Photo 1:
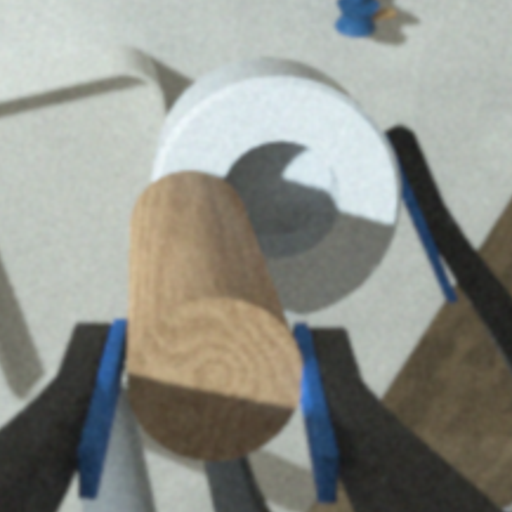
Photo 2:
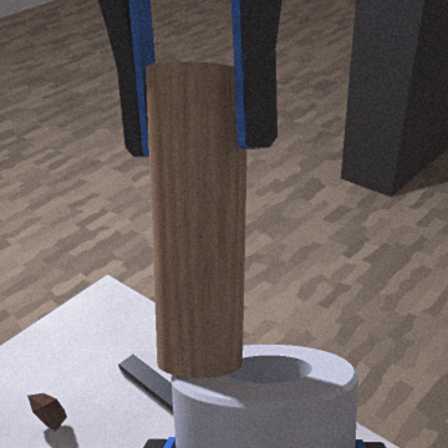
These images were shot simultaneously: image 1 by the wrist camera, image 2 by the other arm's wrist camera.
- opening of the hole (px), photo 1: x=279, y=200
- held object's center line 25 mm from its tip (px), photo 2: x=199, y=262

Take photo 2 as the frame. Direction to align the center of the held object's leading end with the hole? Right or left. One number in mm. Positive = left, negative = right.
-16.8
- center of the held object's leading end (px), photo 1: x=188, y=227

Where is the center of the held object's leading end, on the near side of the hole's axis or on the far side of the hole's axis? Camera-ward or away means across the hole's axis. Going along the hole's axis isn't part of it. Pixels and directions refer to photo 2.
far side

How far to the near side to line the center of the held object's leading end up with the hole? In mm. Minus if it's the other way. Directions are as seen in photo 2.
+3.7
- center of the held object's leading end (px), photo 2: x=200, y=362
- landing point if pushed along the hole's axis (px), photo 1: x=188, y=226

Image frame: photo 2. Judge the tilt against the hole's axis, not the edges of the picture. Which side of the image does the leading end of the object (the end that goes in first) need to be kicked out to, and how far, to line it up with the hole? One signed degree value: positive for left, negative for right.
-2°

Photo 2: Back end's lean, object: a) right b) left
a
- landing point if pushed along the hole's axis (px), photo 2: x=200, y=365
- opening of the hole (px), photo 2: x=267, y=368
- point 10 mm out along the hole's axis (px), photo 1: x=284, y=214
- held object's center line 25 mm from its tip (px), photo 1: x=196, y=272

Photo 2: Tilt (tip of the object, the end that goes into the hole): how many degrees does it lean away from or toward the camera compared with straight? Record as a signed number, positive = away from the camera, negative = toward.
2°

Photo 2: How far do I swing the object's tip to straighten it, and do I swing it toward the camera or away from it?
2°, toward the camera

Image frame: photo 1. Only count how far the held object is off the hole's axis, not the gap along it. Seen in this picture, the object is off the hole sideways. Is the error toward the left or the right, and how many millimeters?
Toward the left, 17.1 mm

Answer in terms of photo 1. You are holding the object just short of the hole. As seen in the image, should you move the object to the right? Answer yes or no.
Yes
